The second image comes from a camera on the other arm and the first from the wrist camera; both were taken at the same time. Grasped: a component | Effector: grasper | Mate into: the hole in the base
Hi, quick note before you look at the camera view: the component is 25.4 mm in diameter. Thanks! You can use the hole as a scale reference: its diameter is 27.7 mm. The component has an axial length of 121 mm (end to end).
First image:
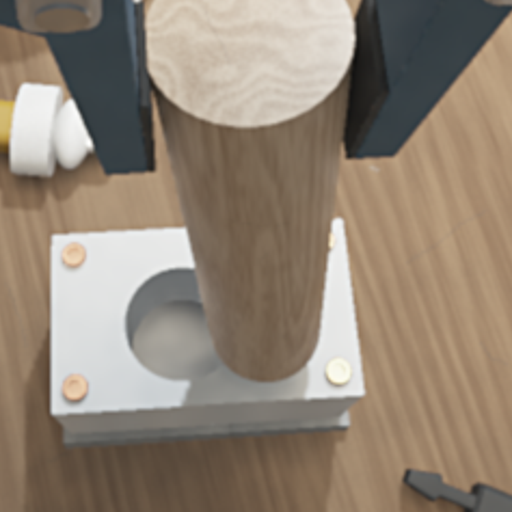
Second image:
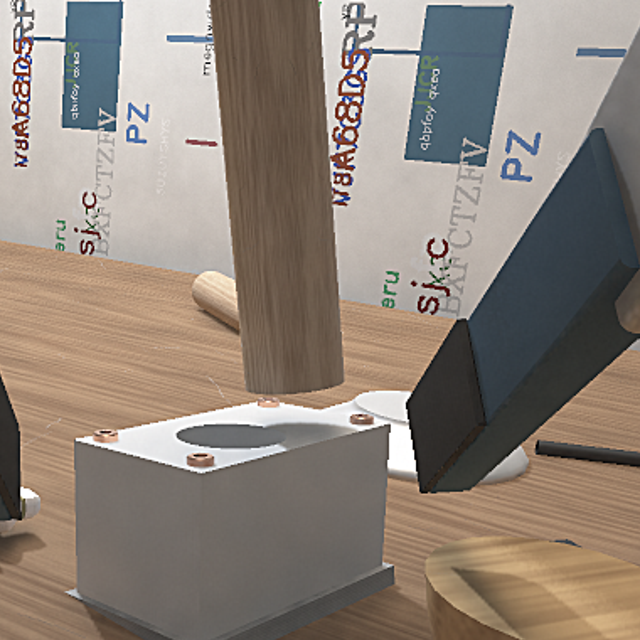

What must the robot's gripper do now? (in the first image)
Swing the component's back end 5° to the right and 4° toward the bottom of the picture, pivoting on its tip. Shift the component 19.3 mm to the left and 3.4 mm toward the top of the picture. Then push it straight in.
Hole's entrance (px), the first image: (181, 322)
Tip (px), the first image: (265, 326)
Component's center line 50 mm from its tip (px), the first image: (260, 247)
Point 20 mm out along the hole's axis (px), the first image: (180, 303)
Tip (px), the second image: (294, 384)
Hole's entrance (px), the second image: (230, 435)
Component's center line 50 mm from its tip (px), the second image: (278, 183)
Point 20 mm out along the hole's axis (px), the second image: (232, 355)
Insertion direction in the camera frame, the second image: [0.00, 0.97, 0.25]
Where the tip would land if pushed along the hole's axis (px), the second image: (293, 427)
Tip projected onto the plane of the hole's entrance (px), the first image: (262, 336)
